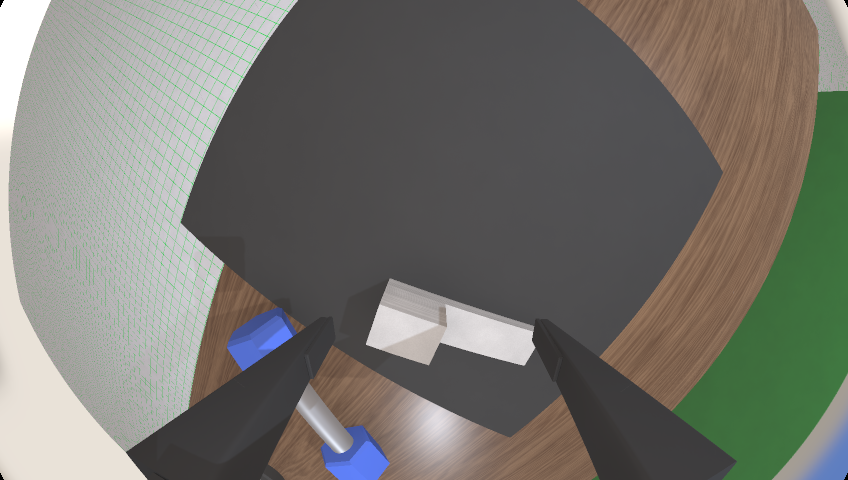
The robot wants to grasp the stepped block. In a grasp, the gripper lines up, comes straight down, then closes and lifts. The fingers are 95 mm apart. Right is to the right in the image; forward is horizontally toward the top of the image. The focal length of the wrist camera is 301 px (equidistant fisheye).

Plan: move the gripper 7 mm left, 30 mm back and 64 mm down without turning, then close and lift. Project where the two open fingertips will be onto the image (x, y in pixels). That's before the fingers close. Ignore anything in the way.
[357, 318] and [491, 320]

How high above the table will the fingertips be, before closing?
21 mm

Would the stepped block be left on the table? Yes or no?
No
